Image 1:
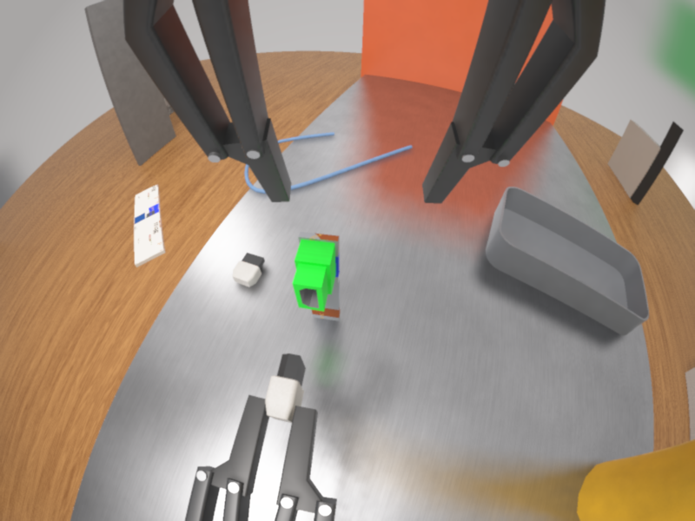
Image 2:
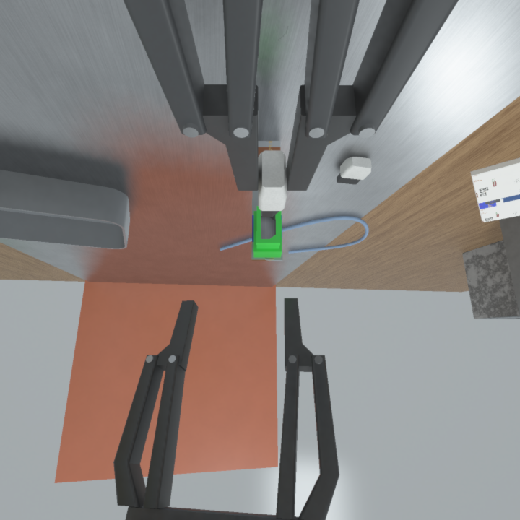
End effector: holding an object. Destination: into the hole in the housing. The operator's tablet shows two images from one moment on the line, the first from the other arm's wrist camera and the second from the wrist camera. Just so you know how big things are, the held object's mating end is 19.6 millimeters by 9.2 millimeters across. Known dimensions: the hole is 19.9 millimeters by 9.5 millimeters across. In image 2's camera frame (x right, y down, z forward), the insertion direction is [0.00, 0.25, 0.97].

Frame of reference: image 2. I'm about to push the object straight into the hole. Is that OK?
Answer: Yes. It's lined up and straight, so push it straight in.
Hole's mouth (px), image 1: [309, 298]
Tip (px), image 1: [294, 360]
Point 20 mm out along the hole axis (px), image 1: [300, 332]
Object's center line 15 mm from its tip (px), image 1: [287, 389]
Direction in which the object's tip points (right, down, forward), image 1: [0.15, -0.79, 0.60]
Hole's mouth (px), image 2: [268, 224]
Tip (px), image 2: [270, 199]
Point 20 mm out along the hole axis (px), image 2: [269, 211]
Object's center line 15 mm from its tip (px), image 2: [271, 185]
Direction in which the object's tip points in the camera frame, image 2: [0.00, 0.24, 0.97]
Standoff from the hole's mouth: 35.1 mm
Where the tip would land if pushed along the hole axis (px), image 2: [268, 224]
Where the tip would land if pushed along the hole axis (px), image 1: [309, 298]
